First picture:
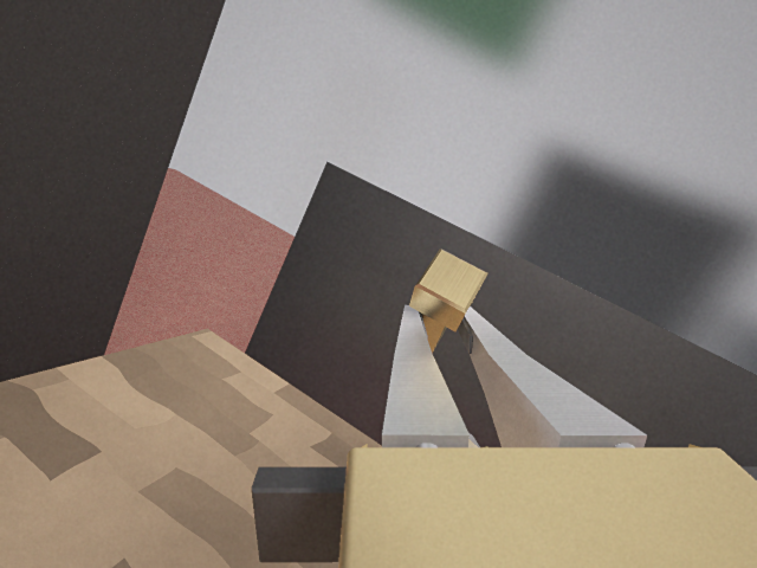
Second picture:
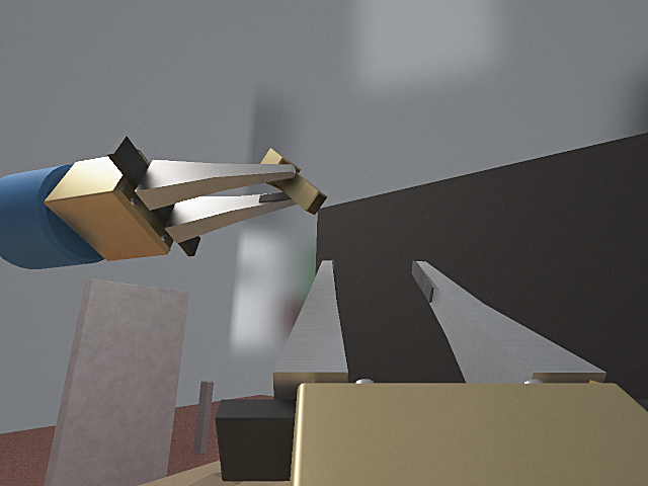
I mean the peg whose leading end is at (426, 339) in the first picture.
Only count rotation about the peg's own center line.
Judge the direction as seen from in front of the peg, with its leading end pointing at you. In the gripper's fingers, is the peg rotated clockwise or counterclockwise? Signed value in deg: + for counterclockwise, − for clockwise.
31
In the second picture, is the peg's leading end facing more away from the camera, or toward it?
toward
